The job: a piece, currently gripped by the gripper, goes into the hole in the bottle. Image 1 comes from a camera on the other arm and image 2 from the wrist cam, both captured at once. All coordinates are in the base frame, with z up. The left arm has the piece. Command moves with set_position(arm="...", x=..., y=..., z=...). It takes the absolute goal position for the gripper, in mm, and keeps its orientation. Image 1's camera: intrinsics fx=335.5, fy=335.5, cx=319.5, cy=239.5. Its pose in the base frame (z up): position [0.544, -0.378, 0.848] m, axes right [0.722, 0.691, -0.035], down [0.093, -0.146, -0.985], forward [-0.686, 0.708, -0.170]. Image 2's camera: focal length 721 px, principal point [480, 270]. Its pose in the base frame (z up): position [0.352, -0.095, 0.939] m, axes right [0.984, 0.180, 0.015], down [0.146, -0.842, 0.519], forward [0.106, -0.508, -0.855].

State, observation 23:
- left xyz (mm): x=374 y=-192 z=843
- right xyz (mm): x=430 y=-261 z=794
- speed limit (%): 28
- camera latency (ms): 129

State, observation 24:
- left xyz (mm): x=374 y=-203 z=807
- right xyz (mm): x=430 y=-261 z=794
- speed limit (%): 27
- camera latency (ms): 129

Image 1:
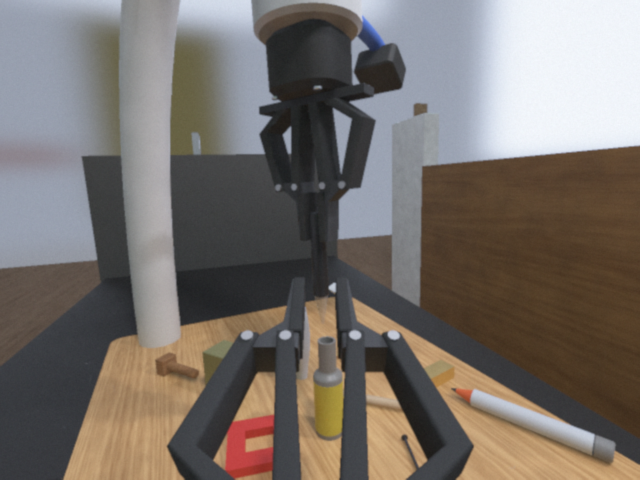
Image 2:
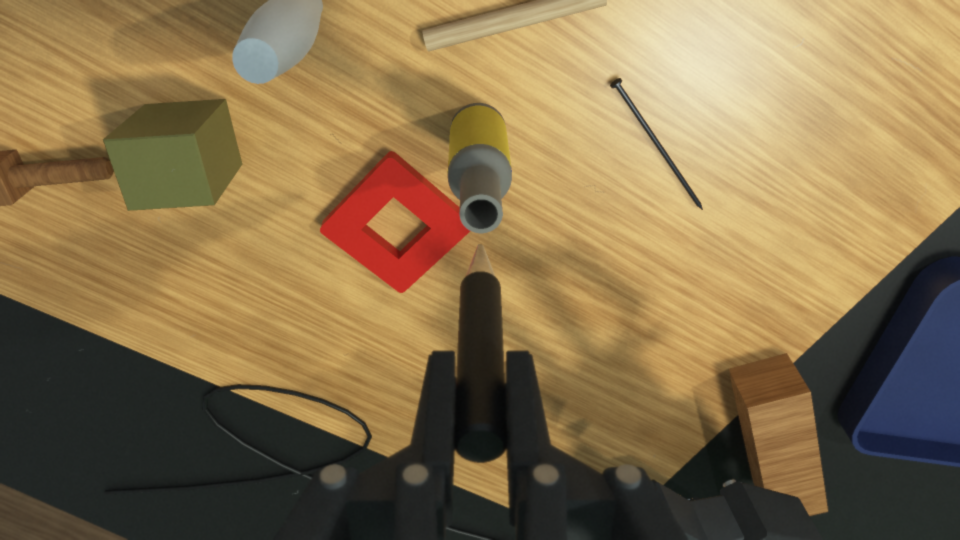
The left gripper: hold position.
set_position(arm="left", x=374, y=-203, z=807)
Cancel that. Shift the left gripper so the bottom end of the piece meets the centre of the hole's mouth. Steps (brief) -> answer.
Now at x=374 y=-203 z=807
Move by x=0 y=4 z=-15
x: 374 + 0 = 374
y: -203 + 4 = -199
z: 807 - 15 = 792
Answer: set_position(arm="left", x=374, y=-199, z=792)
